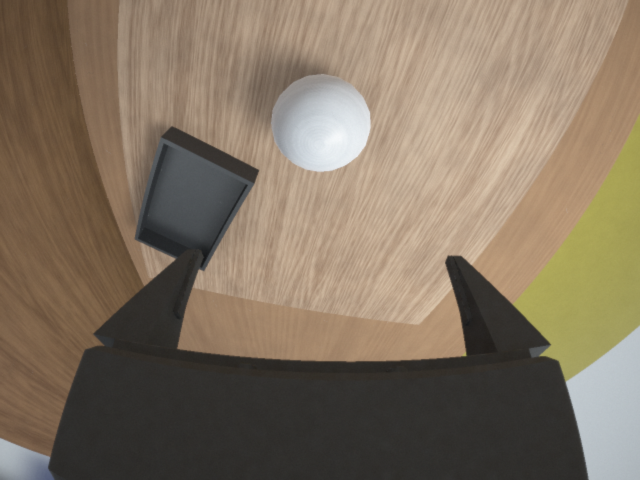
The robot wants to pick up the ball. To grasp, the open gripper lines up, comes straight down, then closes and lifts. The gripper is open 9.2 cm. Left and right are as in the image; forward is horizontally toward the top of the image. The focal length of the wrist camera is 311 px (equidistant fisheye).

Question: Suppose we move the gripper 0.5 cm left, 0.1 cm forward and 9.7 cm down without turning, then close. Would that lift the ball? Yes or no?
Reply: No
